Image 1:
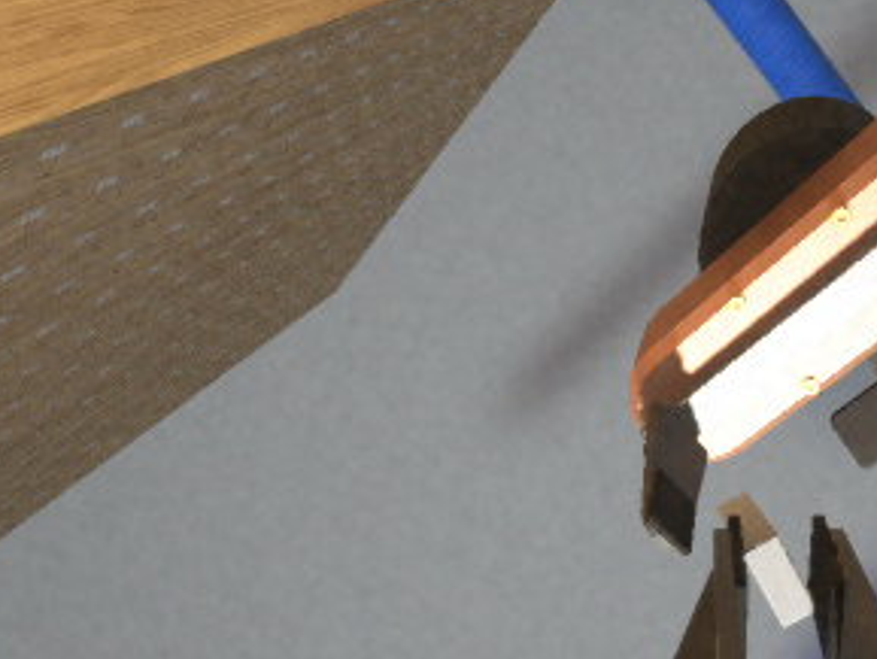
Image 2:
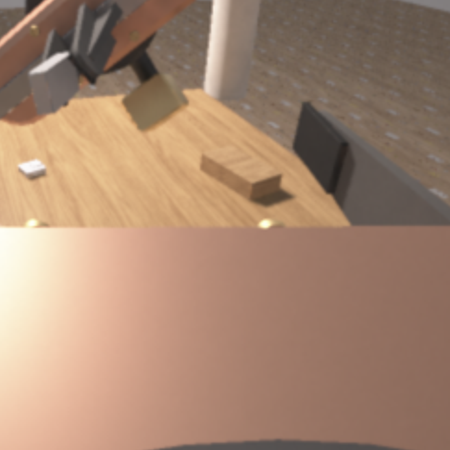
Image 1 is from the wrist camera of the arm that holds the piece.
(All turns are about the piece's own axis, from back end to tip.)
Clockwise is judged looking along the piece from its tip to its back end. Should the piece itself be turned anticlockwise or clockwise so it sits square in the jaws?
Anticlockwise
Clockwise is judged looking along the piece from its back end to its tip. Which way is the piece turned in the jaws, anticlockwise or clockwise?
Anticlockwise
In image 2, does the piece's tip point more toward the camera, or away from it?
Toward
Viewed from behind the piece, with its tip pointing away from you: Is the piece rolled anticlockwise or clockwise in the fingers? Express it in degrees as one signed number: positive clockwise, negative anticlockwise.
-28
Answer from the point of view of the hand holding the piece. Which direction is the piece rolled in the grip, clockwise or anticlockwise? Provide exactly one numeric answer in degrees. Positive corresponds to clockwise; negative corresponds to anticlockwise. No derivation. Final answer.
-28
